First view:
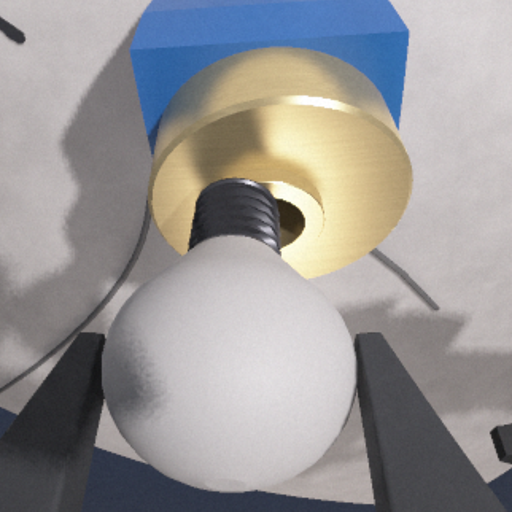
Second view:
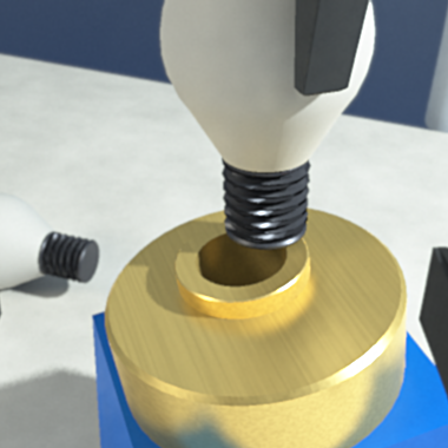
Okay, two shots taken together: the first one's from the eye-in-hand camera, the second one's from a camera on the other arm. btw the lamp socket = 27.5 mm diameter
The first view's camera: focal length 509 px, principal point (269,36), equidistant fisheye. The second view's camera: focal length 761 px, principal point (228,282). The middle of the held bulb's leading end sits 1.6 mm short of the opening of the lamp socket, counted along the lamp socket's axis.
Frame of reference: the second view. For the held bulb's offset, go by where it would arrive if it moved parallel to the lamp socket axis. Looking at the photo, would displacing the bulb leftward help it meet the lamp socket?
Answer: Yes
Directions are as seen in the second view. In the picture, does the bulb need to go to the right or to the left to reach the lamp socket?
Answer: It needs to go to the left.
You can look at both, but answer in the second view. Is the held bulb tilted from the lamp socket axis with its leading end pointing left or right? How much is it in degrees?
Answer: 6° left
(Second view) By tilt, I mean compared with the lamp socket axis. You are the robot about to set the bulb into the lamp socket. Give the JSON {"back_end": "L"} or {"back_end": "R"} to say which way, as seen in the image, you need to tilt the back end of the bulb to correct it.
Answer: {"back_end": "L"}
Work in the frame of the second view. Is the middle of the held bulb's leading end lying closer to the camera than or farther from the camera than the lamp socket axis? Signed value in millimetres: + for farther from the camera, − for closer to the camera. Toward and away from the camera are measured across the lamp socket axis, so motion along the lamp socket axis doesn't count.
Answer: 10
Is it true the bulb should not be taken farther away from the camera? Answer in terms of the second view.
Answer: Yes
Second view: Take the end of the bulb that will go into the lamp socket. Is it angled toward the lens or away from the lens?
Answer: Toward the lens
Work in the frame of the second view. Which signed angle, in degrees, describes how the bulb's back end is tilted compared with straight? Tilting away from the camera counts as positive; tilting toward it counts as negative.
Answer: +4°
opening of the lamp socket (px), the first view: (263,226)
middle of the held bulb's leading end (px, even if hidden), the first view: (236,208)
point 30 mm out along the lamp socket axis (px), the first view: (269,303)
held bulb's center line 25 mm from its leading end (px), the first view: (233,267)
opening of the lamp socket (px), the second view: (241,257)
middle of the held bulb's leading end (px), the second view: (265,229)
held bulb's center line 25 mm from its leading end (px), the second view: (266,154)
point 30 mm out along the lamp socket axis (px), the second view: (228,170)
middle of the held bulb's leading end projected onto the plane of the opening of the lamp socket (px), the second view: (266,233)
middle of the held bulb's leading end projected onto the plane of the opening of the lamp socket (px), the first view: (236,204)
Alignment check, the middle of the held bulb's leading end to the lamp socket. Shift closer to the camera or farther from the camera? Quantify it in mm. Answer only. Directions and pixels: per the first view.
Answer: 11 mm farther
